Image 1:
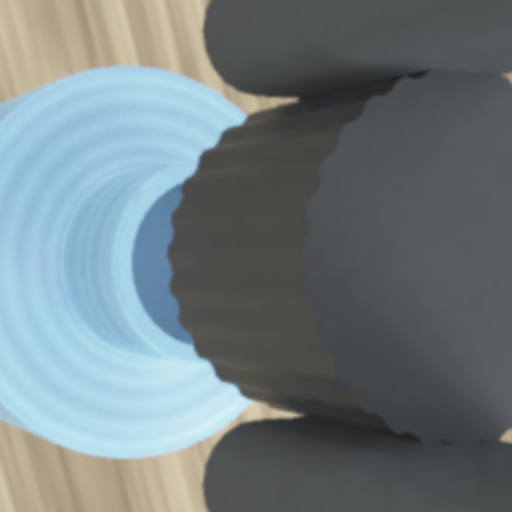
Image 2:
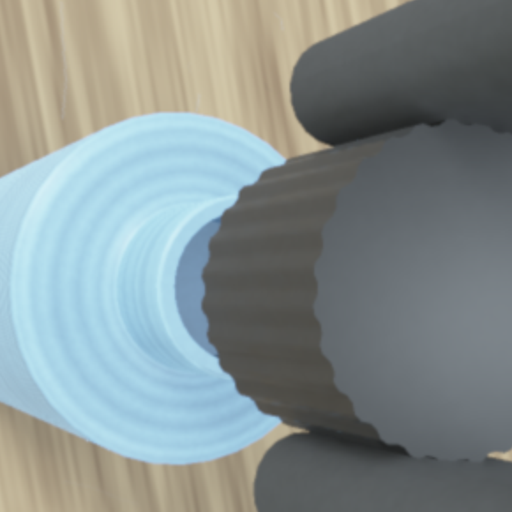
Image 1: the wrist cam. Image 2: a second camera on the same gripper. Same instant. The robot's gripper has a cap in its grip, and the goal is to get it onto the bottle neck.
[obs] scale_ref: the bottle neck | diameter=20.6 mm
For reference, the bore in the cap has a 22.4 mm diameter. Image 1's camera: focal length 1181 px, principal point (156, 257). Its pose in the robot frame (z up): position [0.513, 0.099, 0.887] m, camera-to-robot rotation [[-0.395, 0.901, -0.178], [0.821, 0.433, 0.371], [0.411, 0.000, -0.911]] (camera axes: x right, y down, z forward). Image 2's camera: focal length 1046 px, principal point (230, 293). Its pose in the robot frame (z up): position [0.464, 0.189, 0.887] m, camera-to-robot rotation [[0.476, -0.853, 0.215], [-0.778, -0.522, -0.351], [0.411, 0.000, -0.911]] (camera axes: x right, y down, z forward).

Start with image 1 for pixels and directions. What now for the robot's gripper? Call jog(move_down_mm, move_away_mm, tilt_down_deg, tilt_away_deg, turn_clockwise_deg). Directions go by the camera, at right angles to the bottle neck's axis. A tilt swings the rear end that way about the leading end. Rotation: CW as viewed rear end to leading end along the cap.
jog(0.5, 0.1, 0, 0, 0)
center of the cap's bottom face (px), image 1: (307, 257)
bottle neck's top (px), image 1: (209, 262)
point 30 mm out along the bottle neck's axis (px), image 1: (387, 264)
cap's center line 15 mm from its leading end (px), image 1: (414, 257)
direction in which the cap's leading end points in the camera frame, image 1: [-0.41, 0.00, 0.91]
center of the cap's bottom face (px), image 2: (329, 292)
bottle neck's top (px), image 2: (245, 287)
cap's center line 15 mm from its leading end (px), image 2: (420, 292)
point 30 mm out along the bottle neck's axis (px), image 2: (396, 285)
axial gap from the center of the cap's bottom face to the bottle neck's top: 18.5 mm
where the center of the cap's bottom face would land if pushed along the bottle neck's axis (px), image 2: (245, 292)
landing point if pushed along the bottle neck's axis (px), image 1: (208, 257)
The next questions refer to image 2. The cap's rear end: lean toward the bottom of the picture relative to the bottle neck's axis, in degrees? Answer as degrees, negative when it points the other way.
0.0
